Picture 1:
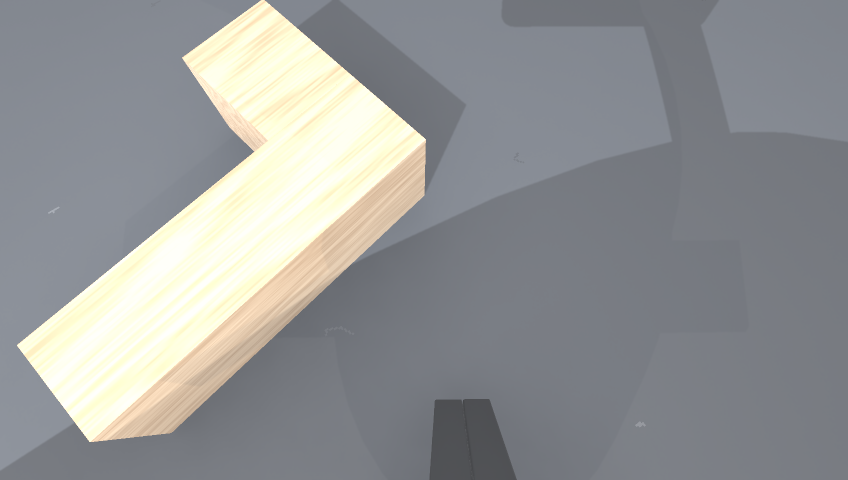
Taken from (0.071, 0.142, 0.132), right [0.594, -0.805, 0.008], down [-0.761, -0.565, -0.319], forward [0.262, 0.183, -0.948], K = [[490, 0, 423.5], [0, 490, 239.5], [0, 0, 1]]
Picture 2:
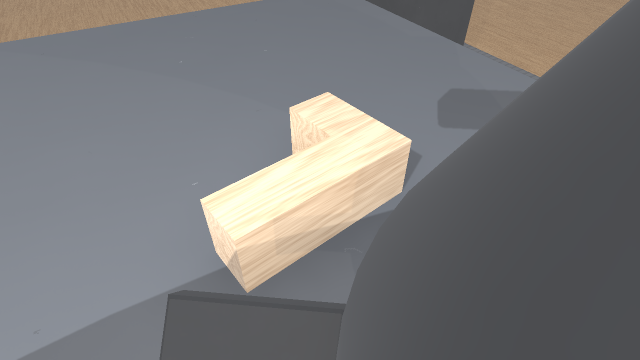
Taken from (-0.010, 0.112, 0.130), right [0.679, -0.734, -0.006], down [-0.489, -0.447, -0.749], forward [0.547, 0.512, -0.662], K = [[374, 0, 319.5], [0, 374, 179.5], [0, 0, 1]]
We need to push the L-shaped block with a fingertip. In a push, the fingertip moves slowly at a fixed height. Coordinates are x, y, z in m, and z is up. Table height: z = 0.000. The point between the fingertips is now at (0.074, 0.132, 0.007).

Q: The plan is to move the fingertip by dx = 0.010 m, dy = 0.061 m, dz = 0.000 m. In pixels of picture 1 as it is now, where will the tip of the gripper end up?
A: (295, 245)

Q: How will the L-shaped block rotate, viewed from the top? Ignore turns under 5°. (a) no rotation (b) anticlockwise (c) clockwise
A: a

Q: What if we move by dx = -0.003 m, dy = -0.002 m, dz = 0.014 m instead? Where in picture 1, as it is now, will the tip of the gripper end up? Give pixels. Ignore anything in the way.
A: (469, 440)
